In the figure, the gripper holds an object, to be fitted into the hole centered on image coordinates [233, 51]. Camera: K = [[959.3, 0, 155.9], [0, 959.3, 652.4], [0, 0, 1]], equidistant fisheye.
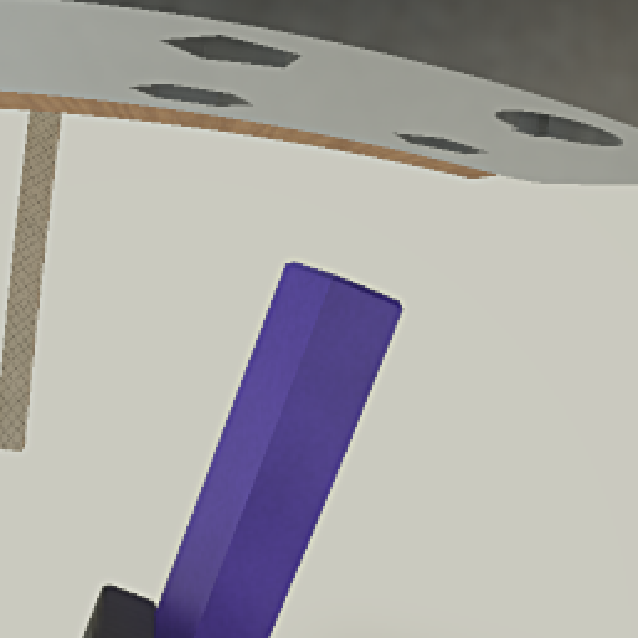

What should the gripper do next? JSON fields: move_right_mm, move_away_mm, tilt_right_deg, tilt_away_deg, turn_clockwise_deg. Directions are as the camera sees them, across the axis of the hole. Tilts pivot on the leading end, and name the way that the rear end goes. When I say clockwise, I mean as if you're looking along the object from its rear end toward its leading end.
{"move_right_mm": -13.7, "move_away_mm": -3.6, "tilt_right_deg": 11, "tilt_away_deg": 3, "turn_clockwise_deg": 12}
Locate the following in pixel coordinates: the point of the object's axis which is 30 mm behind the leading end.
x=240, y=564
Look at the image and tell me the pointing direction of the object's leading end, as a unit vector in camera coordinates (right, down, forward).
[0.33, -0.86, -0.38]
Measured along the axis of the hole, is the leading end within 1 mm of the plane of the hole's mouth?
no
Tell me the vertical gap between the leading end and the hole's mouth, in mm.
19.9 mm
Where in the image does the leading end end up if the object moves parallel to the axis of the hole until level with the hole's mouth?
x=382, y=82
